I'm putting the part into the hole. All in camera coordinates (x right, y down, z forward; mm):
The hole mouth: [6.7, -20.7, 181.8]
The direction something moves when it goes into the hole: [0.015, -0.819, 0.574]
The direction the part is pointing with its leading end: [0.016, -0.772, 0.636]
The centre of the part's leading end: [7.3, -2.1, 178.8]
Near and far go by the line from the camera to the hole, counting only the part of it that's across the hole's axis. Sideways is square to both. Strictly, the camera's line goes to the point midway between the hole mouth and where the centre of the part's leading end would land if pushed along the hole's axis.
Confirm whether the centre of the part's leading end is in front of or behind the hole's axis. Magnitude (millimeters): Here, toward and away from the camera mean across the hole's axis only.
behind, 8.2 mm
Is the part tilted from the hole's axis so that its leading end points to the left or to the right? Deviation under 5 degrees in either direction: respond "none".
none
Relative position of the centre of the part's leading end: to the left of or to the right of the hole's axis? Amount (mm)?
right, 0.5 mm
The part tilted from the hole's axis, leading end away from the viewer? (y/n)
yes
